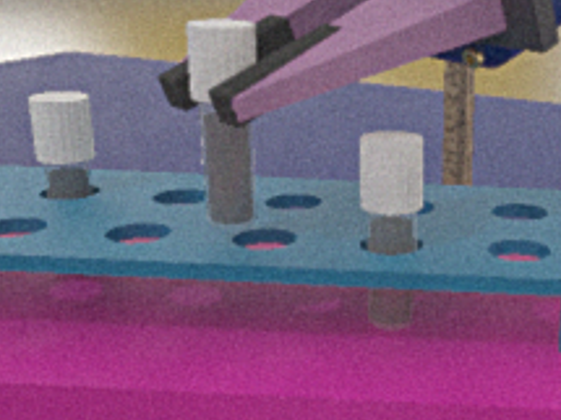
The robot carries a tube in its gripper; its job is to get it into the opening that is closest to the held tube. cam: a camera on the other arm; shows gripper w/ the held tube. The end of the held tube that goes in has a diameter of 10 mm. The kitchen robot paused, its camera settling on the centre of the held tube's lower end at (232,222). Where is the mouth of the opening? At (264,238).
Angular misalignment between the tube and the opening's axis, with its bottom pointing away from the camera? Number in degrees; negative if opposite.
0
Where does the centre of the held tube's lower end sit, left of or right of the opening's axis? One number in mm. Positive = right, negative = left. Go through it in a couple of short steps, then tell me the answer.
Bottom at (232,222), opening at (264,238)
Gap along the axis ≈ 3.8 mm
Pushed straight in, it lands at (233,240)
Its miss has a component of 31.5 px left
Scale that way ≈ 4.99 px/mm
Offset = 31.5 / 4.99 = 6.3 mm
So: -6.3
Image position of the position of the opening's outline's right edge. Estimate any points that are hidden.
(297,237)
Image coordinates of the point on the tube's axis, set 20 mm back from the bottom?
(226,126)
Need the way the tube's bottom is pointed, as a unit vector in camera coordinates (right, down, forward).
[-0.04, 0.94, 0.34]
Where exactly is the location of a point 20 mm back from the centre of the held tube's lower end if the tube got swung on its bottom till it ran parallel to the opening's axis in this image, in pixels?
(226,126)
